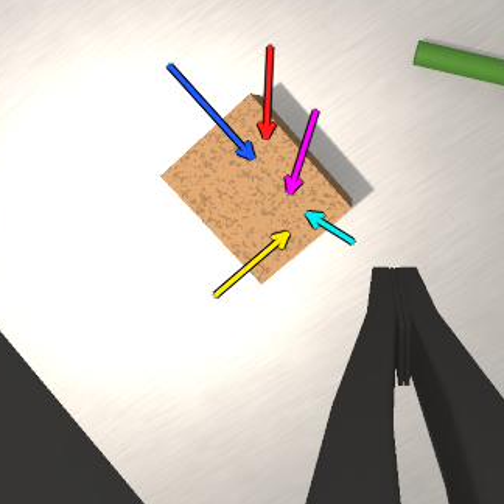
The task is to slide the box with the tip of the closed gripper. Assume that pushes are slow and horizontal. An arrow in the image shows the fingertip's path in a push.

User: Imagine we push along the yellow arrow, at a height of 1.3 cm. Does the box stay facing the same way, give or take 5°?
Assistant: No.
